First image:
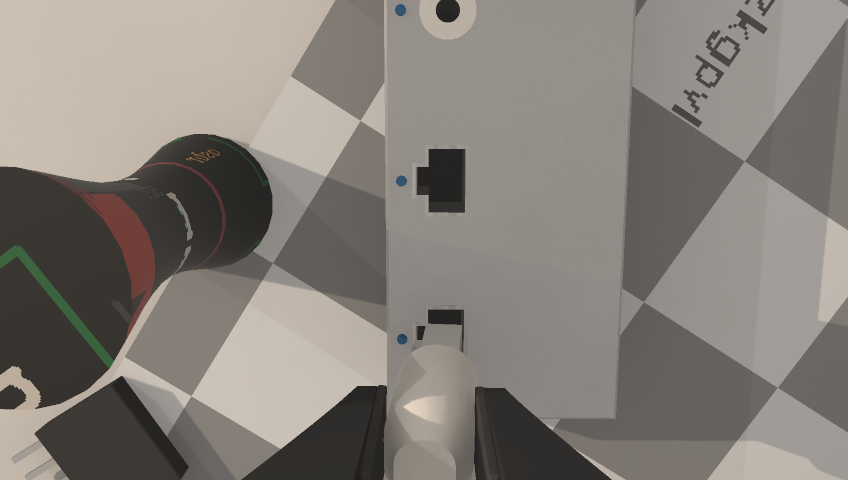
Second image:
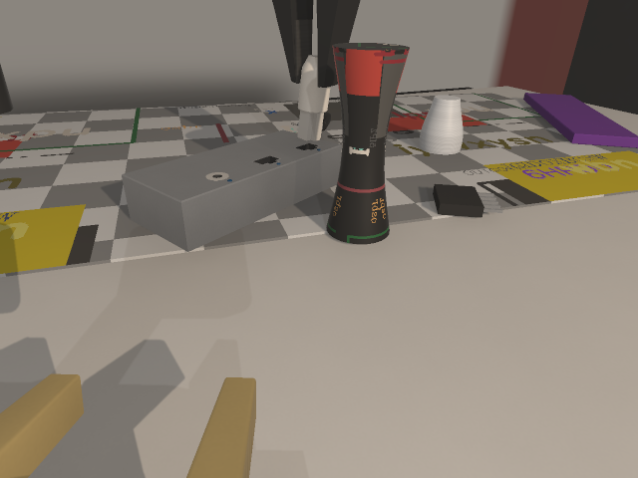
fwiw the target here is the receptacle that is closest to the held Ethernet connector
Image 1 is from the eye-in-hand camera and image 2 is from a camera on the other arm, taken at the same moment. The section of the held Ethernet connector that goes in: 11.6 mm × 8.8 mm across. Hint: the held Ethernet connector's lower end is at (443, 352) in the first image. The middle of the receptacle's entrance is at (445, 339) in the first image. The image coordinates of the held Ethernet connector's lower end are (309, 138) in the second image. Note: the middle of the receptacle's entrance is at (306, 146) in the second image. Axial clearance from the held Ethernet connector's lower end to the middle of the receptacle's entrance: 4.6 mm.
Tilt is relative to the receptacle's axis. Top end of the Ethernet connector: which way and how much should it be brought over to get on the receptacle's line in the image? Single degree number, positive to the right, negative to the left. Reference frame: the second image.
-6°

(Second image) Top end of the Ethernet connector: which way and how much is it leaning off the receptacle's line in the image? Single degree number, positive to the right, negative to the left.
6°

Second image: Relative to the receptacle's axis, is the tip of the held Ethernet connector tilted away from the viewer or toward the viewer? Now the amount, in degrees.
Toward, 1 deg

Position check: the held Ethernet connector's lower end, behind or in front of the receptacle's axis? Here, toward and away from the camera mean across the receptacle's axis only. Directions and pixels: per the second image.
Behind
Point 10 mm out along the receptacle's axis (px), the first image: (446, 356)
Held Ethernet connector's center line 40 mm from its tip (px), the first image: (425, 470)
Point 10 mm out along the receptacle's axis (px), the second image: (306, 128)
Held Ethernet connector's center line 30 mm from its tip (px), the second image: (316, 80)
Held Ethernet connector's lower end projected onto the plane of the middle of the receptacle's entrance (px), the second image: (308, 146)
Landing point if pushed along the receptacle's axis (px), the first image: (443, 345)
